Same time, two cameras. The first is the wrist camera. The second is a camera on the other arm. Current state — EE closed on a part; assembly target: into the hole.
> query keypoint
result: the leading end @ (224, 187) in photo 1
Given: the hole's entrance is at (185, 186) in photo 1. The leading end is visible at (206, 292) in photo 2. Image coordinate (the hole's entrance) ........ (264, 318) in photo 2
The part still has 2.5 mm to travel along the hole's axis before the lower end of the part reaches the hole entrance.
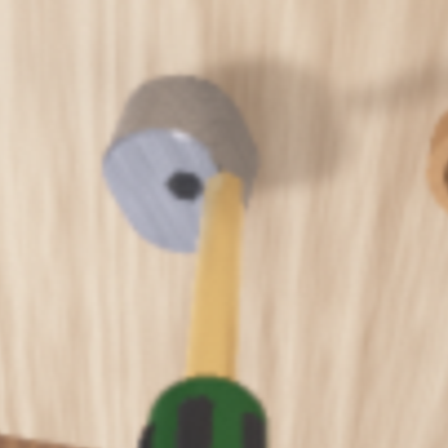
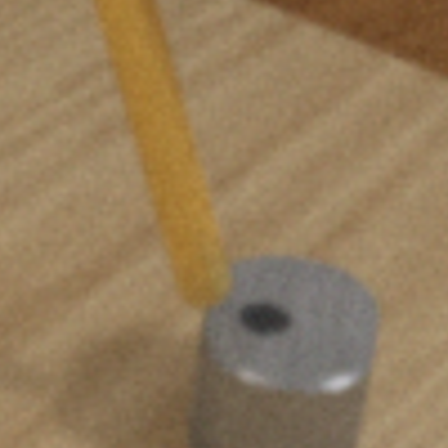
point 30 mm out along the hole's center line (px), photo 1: (150, 289)
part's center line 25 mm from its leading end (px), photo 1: (220, 241)
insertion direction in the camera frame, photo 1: [0.17, -0.82, 0.54]
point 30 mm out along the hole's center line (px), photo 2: (291, 141)
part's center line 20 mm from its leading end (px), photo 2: (178, 191)
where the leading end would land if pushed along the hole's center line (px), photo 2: (204, 306)
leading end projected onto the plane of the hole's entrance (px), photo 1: (226, 179)

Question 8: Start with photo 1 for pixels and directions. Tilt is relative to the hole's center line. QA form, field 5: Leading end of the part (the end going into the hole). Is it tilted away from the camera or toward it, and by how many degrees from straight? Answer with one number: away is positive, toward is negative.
20°

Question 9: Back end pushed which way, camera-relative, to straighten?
Away from the camera.

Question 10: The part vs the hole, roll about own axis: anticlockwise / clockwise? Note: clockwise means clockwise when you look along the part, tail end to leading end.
clockwise

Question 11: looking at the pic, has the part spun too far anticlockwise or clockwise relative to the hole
clockwise

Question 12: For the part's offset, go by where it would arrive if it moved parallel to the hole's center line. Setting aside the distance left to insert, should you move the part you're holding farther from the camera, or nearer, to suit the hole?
Farther

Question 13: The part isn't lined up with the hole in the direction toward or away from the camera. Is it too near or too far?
Too near

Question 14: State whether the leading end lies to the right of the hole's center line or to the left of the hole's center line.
right

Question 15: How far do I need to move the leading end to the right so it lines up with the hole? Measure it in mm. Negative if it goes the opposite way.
-7
